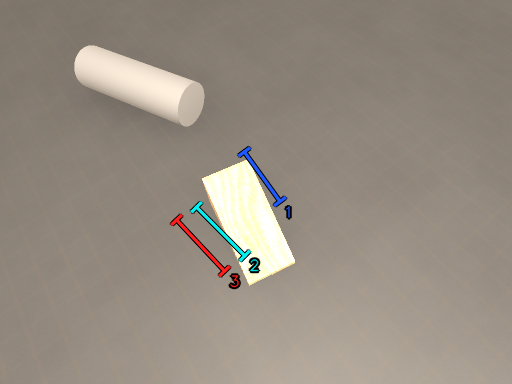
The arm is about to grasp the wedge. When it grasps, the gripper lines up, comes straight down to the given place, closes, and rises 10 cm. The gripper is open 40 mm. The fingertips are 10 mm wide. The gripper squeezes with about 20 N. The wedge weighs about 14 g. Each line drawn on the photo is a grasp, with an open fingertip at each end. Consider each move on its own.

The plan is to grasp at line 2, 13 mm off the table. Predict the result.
It slips out of the fingers as they lift.

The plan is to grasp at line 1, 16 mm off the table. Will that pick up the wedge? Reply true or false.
false
